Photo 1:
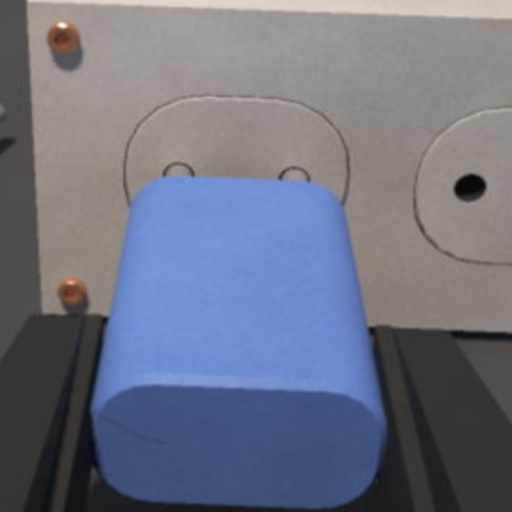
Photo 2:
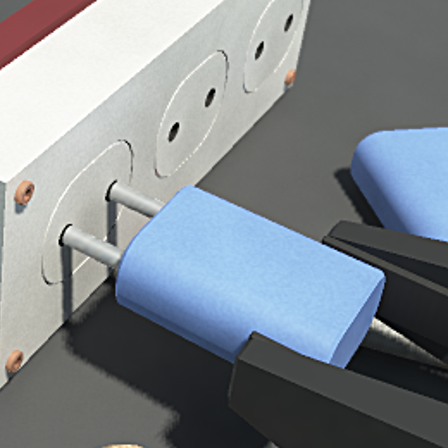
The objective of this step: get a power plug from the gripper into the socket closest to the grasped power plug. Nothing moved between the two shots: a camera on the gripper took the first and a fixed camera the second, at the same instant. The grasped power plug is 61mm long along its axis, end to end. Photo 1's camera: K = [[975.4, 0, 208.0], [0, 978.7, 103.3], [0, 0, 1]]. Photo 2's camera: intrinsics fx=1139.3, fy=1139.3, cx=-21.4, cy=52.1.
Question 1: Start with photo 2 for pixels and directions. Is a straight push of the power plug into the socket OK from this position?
Yes. It's lined up and straight, so slide it straight in.
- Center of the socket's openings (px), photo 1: [236, 179]
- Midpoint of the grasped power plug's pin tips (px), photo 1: [236, 176]
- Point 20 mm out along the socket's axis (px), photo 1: [236, 245]
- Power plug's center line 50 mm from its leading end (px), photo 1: [236, 381]
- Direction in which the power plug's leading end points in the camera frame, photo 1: [0.03, -0.41, 0.91]
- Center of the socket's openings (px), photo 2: [89, 212]
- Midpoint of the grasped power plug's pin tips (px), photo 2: [90, 211]
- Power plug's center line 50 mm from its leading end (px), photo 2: [301, 313]
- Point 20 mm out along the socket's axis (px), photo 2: [168, 251]
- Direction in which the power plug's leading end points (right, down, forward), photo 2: [-0.80, -0.34, 0.50]
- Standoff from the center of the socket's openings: 0.2 mm
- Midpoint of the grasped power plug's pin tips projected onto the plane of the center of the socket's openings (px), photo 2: [89, 210]
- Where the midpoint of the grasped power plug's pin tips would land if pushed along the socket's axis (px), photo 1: [236, 176]
